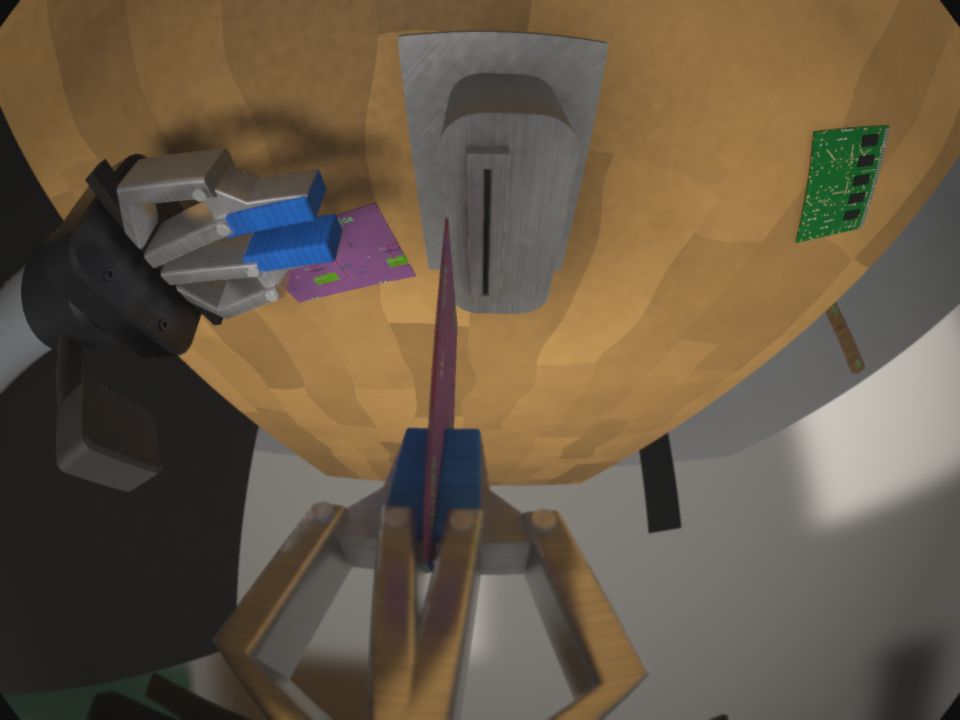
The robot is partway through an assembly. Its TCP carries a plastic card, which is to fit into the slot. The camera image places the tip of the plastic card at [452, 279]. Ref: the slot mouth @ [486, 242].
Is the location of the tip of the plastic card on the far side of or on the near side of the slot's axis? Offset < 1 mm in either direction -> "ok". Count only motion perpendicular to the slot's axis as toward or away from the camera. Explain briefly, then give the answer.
Tip at [452, 279], slot at [486, 242]
Gap along the axis ≈ 6.3 mm
Pushed straight in, it lands at [453, 266]
Its miss has a component of 25.1 px to the far side
Scale that way ≈ 2.11 px/mm
Offset = 25.1 / 2.11 = 11.9 mm
Final answer: far side

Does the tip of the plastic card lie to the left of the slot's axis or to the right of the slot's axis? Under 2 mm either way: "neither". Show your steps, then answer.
Tip at [452, 279], slot at [486, 242]
Gap along the axis ≈ 6.3 mm
Pushed straight in, it lands at [453, 266]
Its miss has a component of 32.3 px left
Scale that way ≈ 2.97 px/mm
Offset = 32.3 / 2.97 = 10.9 mm
Final answer: left

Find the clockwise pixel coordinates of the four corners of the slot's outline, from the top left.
[484, 172], [490, 172], [487, 294], [483, 294]

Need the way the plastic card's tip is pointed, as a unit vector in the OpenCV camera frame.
[0.00, -0.87, 0.49]

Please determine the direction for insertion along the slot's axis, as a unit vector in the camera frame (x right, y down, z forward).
[0.00, -0.87, 0.49]

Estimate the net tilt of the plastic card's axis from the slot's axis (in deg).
0 degrees
